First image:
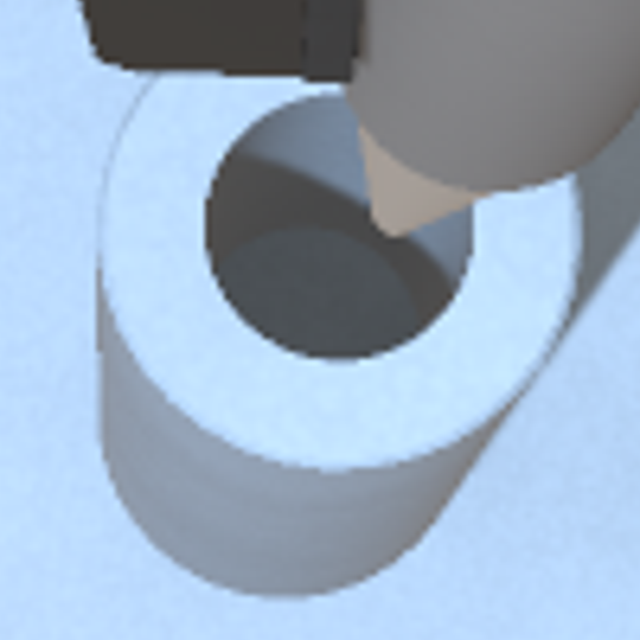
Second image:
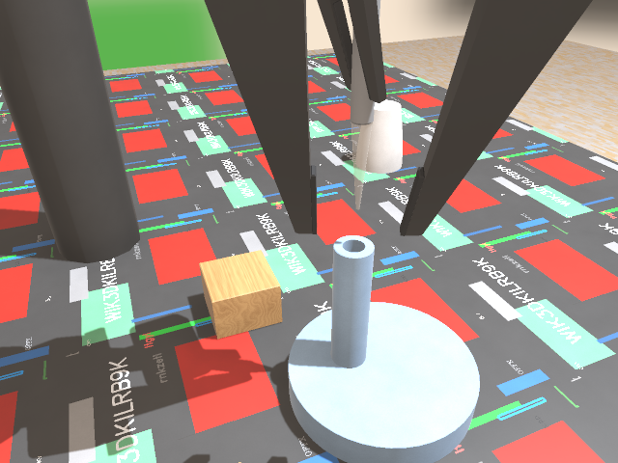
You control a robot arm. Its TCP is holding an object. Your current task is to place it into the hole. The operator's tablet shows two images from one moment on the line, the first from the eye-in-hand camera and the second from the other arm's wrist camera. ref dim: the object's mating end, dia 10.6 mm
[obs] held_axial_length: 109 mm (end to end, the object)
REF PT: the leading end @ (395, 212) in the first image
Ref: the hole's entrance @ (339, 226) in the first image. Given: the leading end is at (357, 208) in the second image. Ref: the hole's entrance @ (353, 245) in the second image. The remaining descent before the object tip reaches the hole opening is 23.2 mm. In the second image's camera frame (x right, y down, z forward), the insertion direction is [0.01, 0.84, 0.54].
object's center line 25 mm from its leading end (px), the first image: (438, 133)
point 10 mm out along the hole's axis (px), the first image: (347, 198)
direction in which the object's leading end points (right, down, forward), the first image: [0.01, 0.14, 0.99]
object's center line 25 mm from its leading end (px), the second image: (359, 167)
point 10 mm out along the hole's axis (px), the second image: (354, 231)
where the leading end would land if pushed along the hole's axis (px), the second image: (355, 243)
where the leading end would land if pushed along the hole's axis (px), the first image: (372, 277)
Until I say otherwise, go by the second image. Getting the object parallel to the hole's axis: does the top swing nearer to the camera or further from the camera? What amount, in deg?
1° nearer
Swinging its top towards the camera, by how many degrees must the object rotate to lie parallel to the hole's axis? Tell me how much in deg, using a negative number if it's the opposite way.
1
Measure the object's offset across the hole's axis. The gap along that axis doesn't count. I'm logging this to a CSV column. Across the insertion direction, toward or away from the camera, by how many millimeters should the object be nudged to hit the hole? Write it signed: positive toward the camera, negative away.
2.7
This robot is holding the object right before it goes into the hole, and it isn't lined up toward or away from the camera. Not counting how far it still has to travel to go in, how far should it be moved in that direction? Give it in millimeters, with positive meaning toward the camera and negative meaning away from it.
+2.7 mm
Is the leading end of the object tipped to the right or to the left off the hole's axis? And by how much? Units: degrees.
0°
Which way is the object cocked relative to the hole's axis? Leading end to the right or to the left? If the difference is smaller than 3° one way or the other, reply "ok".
ok
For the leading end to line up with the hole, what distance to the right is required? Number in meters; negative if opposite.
-0.0011
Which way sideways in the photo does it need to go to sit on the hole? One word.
left
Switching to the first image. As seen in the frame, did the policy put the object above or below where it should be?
Below
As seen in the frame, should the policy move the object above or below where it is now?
Above
